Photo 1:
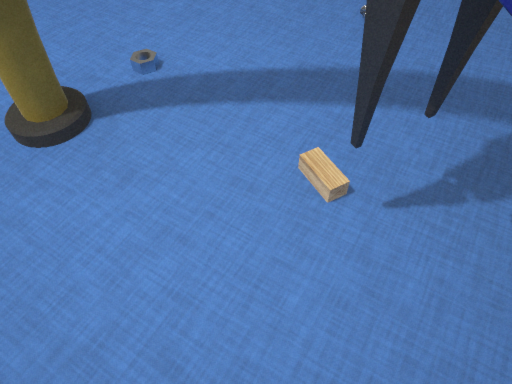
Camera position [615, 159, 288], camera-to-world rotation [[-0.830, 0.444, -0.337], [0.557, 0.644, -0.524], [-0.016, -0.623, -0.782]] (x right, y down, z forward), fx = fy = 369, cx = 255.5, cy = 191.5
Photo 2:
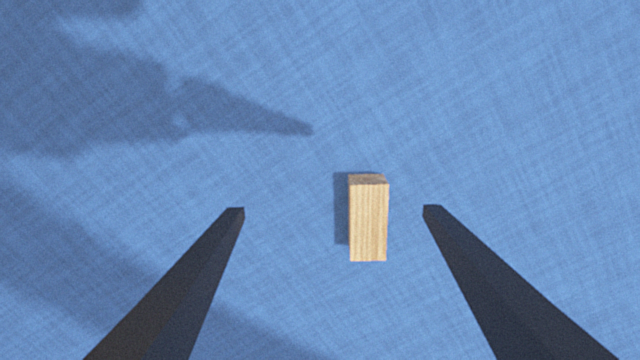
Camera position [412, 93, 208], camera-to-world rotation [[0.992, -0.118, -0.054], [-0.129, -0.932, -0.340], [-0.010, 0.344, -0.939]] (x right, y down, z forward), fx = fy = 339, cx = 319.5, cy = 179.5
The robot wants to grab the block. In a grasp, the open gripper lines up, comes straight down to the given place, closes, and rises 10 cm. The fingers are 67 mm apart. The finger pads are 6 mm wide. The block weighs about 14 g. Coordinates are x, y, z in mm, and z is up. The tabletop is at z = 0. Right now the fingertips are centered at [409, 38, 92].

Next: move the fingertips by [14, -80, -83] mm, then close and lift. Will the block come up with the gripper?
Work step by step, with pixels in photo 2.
Open fingertips: [315, 262] and [413, 261]
Their height above the table: 10 mm
Way in: clear.
Between the pads: nothing. They close 4 mm to the side of it.
Answer: No

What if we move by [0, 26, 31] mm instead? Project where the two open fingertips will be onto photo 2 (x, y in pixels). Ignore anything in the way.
[199, 174] and [452, 170]

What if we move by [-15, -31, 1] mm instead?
[224, 285] and [388, 284]
